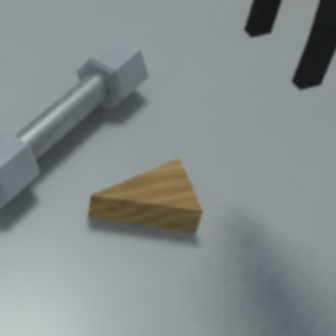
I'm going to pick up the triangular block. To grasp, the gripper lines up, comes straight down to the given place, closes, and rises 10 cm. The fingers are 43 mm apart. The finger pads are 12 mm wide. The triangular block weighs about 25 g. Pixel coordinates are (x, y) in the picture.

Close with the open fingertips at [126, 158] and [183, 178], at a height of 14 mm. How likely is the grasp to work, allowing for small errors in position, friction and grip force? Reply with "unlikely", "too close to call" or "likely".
too close to call
